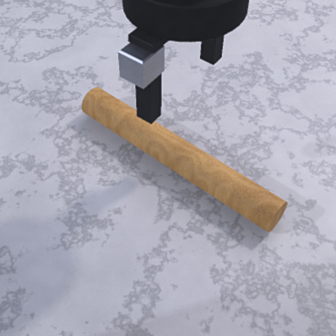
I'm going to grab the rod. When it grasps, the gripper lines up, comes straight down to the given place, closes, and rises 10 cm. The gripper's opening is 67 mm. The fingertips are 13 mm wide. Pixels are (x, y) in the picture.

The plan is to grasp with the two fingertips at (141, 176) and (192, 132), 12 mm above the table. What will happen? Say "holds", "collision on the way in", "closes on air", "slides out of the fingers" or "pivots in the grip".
holds
